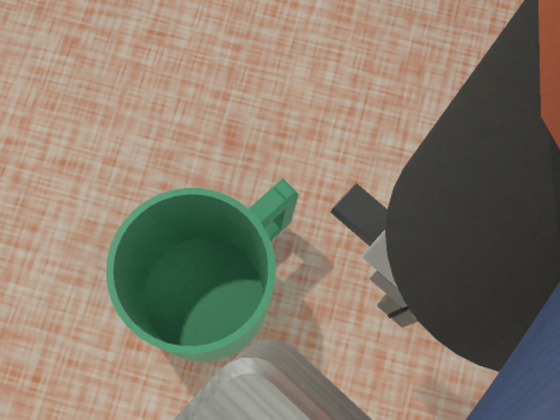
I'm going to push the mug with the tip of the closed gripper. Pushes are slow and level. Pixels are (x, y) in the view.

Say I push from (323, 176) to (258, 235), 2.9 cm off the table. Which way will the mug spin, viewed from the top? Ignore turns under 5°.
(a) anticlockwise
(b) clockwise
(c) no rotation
c
